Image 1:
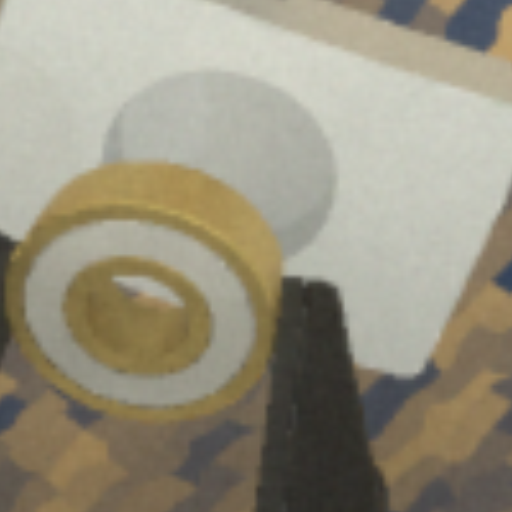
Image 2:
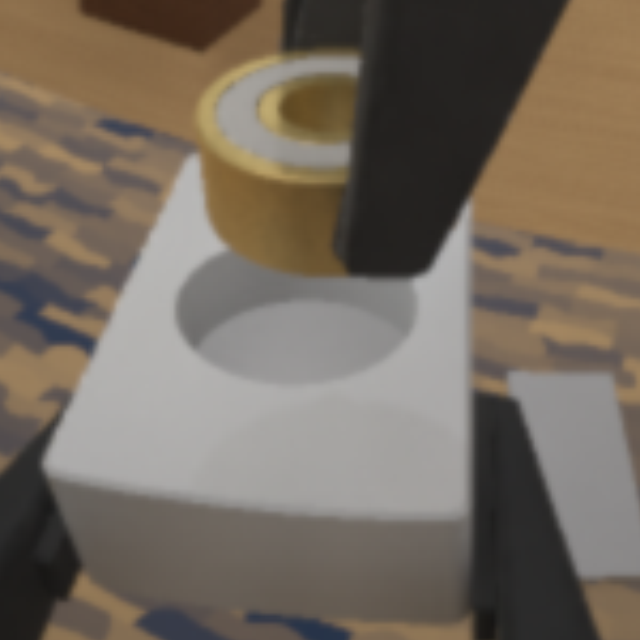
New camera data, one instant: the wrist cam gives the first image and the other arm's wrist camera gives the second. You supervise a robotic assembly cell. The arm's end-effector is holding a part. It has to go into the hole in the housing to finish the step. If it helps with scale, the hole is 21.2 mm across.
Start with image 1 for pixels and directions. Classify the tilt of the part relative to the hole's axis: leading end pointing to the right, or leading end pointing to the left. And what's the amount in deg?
Right, 0.2 degrees

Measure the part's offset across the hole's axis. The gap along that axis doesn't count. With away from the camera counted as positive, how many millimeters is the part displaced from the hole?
4 mm

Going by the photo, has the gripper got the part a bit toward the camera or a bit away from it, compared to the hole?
A bit away from the camera, 4 mm.

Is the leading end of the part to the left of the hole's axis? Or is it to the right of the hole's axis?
Left

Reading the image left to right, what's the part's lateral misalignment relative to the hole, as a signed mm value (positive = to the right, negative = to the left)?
-2 mm
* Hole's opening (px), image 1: (217, 176)
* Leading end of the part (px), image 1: (157, 269)
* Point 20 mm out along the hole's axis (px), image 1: (185, 271)
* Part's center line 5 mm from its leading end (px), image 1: (146, 296)
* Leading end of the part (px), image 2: (334, 199)
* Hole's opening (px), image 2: (295, 303)
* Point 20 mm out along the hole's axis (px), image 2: (277, 115)
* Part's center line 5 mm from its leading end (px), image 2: (331, 147)
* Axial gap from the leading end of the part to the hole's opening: 13 mm
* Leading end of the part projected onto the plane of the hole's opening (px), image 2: (344, 320)
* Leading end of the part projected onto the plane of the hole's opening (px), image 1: (181, 206)
